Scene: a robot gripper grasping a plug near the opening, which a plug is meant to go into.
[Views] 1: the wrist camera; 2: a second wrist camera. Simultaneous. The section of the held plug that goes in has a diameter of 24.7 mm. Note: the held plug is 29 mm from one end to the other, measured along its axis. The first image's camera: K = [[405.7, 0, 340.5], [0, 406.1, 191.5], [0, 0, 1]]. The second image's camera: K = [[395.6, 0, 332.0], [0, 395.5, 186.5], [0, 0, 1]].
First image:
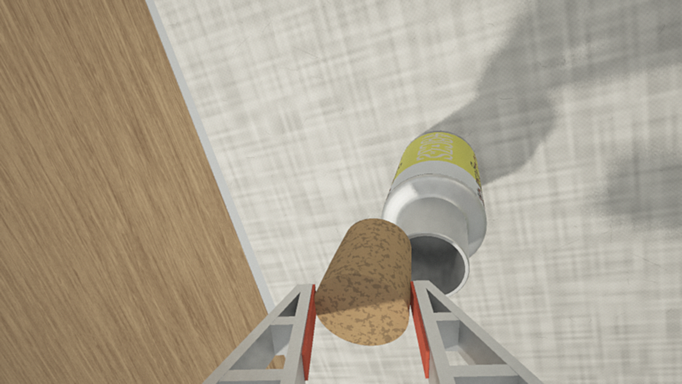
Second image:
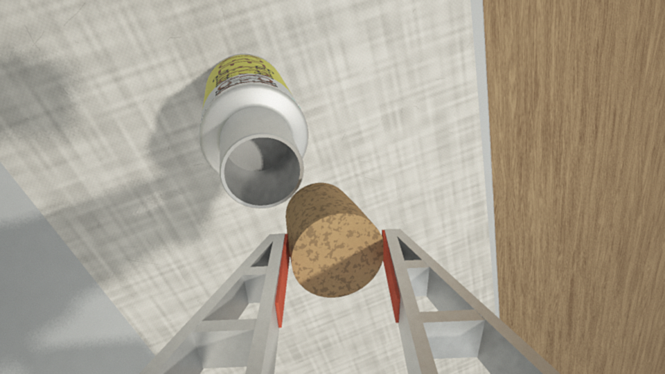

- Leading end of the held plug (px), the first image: (377, 246)
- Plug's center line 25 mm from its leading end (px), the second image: (335, 249)
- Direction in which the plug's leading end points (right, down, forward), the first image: [0.23, -0.48, 0.84]
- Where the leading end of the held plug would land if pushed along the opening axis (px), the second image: (312, 198)

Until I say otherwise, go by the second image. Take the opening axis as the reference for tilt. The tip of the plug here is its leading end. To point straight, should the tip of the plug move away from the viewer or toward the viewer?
toward
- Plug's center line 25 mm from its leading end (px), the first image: (363, 300)
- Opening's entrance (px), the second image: (263, 172)

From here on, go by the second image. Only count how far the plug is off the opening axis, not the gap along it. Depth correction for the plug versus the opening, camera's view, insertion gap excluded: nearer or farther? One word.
nearer

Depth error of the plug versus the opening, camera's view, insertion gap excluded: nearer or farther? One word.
farther

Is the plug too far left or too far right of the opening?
right

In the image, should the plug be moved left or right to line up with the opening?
Left
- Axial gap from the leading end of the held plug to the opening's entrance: 10.5 mm

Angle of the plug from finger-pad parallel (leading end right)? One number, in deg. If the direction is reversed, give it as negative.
-12
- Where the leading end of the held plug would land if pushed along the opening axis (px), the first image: (382, 231)
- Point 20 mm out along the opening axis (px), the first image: (424, 302)
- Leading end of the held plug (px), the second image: (318, 213)
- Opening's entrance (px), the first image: (427, 267)
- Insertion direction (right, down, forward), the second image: [-0.24, -0.45, 0.86]
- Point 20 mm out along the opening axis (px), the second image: (269, 201)
